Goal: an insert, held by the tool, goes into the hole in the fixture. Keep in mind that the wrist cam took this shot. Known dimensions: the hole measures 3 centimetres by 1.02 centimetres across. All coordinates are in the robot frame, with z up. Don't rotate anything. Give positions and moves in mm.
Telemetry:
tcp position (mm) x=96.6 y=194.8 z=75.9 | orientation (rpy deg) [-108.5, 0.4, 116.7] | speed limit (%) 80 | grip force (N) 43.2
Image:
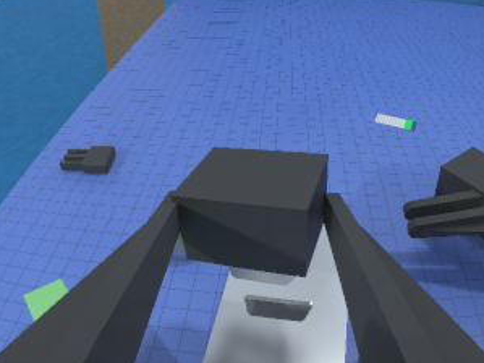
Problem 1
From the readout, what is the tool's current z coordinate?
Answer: 75.9 mm
